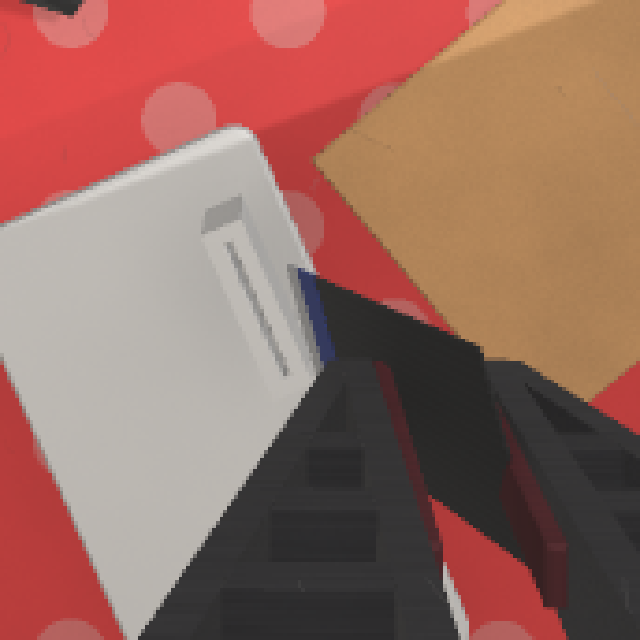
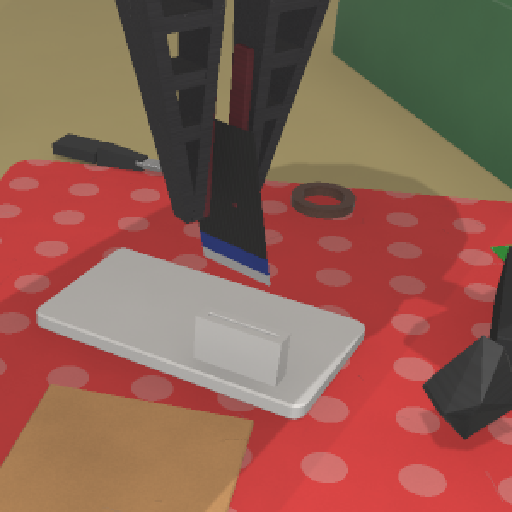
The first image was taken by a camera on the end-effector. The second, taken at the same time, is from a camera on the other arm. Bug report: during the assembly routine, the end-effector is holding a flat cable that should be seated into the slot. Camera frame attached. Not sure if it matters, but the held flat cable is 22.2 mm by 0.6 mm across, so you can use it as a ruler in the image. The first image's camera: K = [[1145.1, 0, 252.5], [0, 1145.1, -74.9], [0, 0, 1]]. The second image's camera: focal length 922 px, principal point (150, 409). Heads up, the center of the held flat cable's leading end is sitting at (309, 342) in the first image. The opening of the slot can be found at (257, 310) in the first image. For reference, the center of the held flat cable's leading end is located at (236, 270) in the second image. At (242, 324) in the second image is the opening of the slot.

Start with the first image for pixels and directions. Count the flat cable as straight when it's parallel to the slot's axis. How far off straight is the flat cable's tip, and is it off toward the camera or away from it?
7°, away from the camera
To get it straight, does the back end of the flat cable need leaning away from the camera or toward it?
Away from the camera
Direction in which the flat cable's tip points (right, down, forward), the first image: [-0.32, 0.12, 0.94]
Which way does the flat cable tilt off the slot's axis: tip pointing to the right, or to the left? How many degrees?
20 degrees left
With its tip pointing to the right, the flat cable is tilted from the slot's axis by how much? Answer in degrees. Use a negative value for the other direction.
-20
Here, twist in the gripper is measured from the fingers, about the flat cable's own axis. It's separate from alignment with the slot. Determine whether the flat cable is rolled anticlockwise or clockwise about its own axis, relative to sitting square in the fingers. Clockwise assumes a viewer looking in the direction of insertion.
Anticlockwise
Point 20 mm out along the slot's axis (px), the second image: (248, 265)
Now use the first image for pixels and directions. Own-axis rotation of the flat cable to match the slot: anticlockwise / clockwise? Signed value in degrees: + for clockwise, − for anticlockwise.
-9
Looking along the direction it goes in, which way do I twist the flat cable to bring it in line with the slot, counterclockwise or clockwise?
Twist it 9° counterclockwise.
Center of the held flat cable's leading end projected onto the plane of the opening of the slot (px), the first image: (302, 289)
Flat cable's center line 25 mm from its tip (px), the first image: (388, 389)
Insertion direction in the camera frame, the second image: [-0.02, 0.79, 0.62]
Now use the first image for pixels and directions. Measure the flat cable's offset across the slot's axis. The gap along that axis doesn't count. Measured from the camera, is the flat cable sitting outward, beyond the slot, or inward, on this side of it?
Inward
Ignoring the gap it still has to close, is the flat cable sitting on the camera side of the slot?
Yes
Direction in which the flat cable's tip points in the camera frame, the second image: [0.17, 0.55, 0.81]
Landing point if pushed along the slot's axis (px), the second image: (231, 337)
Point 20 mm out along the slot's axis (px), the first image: (257, 360)
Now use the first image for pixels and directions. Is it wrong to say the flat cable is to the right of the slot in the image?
No
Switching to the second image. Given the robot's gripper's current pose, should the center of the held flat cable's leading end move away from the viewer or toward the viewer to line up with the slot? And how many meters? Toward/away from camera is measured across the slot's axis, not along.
0.007 m away
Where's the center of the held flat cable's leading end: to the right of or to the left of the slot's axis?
Left
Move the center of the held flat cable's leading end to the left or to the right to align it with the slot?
Right
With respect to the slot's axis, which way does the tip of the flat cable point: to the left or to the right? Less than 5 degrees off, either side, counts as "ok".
Right
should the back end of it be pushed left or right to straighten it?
right
